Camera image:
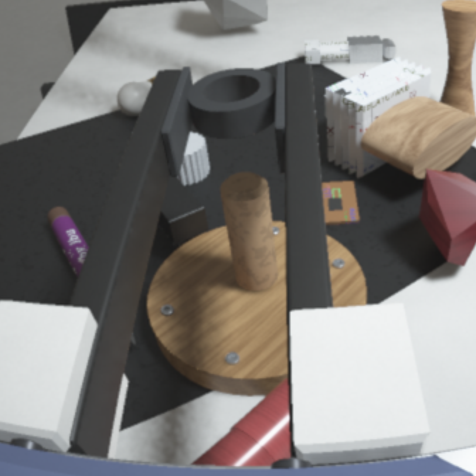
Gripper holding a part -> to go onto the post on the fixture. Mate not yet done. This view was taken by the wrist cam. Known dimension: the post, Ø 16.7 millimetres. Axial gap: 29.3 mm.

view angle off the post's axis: 55°
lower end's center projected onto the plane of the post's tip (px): (246, 191)
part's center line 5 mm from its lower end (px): (233, 101)
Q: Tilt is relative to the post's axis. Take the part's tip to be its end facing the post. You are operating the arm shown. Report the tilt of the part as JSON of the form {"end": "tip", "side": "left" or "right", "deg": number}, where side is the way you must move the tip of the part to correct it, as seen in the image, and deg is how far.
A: {"end": "tip", "side": "left", "deg": 3}
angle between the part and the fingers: 92°
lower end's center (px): (236, 115)
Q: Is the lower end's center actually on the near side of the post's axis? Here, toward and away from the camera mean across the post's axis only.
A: yes
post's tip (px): (243, 182)
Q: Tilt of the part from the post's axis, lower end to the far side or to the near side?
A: far side
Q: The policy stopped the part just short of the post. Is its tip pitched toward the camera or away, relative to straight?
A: Its tip is pitched away from the camera.
